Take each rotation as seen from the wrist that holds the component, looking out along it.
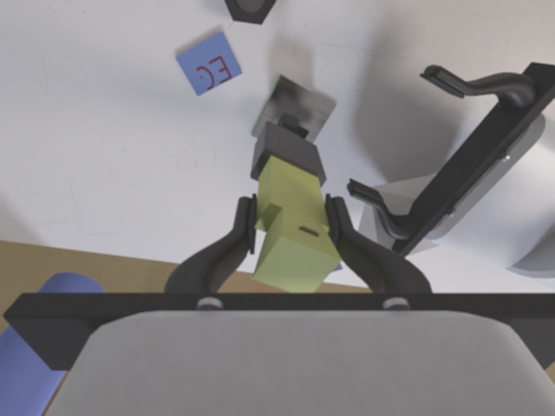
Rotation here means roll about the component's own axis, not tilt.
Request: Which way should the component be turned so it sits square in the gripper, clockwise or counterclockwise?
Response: Counterclockwise

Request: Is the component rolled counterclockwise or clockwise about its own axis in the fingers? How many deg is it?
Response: Clockwise, 27°

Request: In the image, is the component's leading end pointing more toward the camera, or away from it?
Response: Away
